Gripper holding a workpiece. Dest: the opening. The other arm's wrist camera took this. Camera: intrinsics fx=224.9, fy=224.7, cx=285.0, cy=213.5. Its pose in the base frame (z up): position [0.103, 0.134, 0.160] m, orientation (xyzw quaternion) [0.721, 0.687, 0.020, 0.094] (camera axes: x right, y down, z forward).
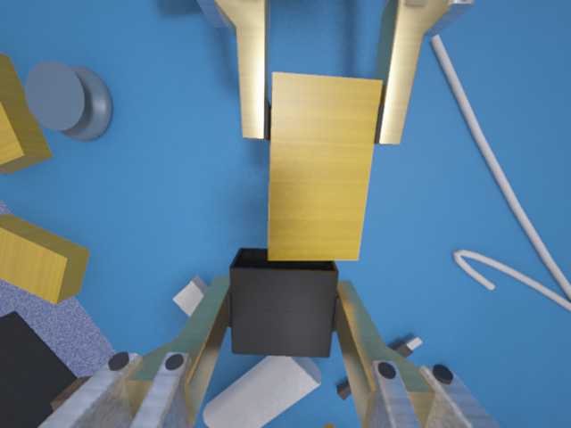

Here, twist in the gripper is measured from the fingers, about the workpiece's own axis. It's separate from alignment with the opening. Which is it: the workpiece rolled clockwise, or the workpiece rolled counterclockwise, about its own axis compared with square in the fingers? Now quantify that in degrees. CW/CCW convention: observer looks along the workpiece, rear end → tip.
6° counterclockwise
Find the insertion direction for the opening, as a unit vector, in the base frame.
[0.99, -0.10, -0.08]
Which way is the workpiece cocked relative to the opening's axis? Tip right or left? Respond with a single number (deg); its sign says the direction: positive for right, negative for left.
0
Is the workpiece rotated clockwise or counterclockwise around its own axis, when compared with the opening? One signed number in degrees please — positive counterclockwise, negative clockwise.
6
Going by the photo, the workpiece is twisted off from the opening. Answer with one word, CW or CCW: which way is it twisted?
CCW
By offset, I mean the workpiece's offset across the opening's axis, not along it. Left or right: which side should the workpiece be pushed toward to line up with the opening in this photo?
left
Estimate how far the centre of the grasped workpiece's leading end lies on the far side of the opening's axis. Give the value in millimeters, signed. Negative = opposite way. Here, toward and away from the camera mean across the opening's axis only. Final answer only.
8.5
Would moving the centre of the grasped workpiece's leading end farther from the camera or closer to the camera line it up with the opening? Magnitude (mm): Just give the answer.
8.5 mm closer
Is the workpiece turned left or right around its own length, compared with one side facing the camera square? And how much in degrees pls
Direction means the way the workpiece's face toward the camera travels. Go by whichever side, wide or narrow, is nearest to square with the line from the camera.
13° right
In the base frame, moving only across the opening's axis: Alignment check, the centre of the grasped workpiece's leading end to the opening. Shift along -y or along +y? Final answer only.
-y
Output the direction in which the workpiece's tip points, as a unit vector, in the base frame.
[0.99, -0.11, -0.09]
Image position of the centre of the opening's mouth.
(284, 258)
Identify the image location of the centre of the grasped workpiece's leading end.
(310, 252)
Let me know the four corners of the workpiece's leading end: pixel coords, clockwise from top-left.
(267, 244), (344, 245), (357, 260), (268, 260)
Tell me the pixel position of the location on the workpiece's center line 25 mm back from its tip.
(314, 200)
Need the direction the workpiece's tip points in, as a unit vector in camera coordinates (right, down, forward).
[-0.04, 0.97, 0.26]
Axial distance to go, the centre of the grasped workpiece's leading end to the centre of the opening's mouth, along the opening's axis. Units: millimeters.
0.3 mm
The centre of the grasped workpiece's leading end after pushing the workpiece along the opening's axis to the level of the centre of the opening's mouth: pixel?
(310, 252)
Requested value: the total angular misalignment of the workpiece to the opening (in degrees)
1
